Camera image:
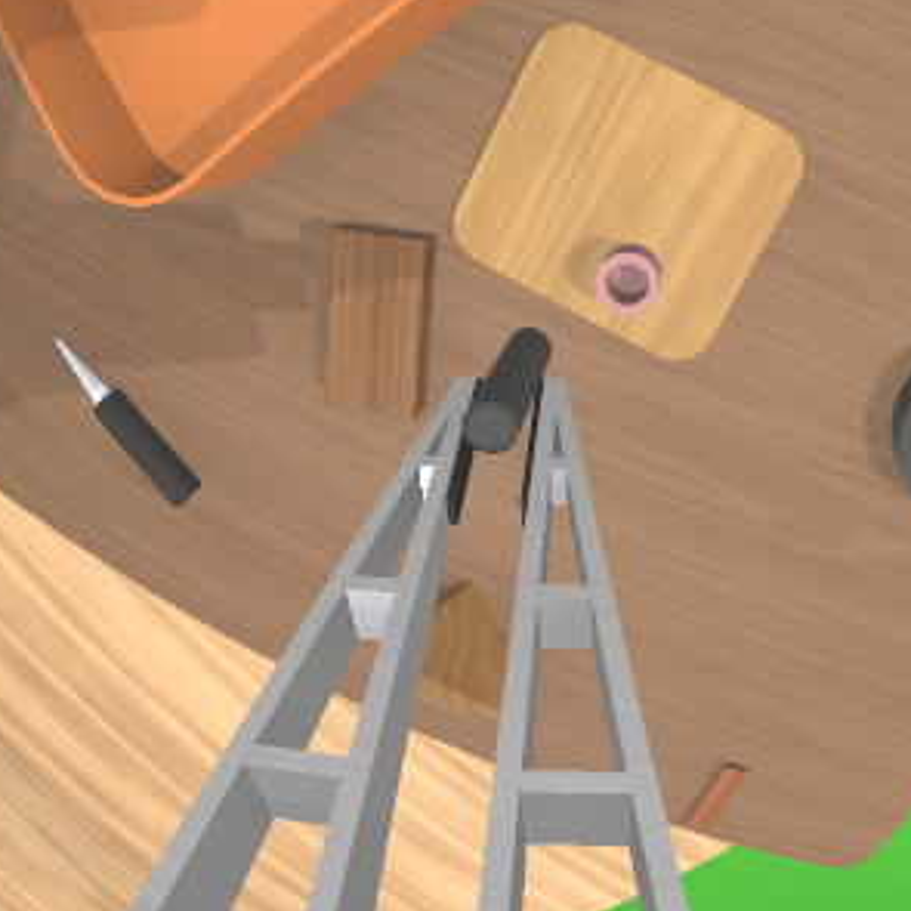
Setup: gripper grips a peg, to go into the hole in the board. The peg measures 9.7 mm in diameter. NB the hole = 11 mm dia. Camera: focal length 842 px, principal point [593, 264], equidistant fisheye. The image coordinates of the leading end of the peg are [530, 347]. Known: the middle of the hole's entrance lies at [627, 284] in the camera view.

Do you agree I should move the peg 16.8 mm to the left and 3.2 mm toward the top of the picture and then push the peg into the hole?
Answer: No. That move goes the wrong way. Move the peg 16.8 mm to the right and 3.2 mm toward the top of the picture. Then push it straight in.

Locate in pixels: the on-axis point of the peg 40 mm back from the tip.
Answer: [493, 421]

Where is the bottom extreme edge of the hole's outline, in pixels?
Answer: [626, 304]

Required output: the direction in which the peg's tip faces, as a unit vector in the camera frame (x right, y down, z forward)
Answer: [0.09, -0.22, 0.97]

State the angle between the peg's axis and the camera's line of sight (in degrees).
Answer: 20.5°

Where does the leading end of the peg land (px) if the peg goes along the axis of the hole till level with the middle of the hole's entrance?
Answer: [564, 294]
